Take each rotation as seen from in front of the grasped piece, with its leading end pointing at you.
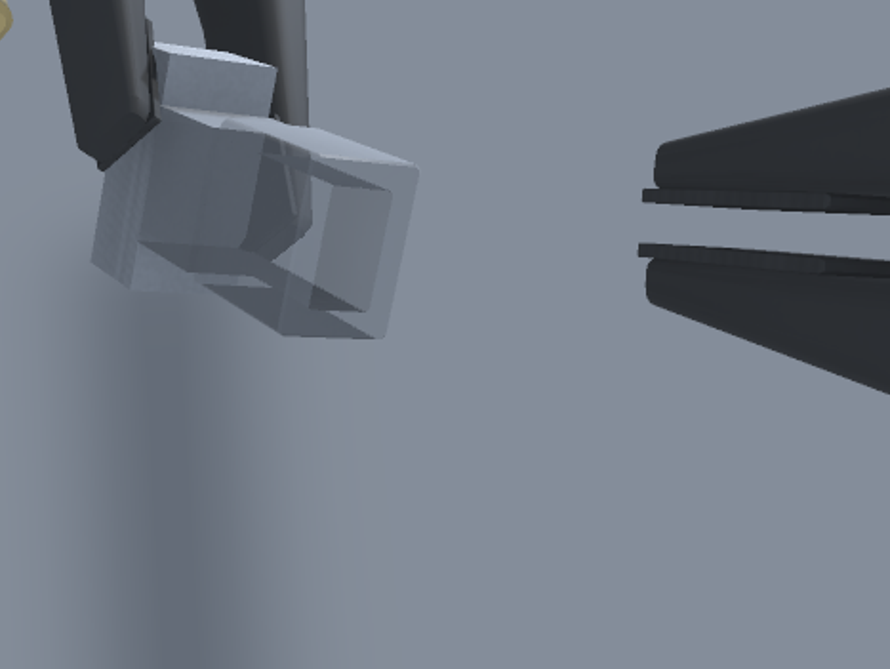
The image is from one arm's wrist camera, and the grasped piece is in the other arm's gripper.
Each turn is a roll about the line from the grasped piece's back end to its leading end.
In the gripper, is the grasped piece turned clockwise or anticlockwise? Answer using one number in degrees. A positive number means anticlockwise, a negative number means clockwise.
25.4
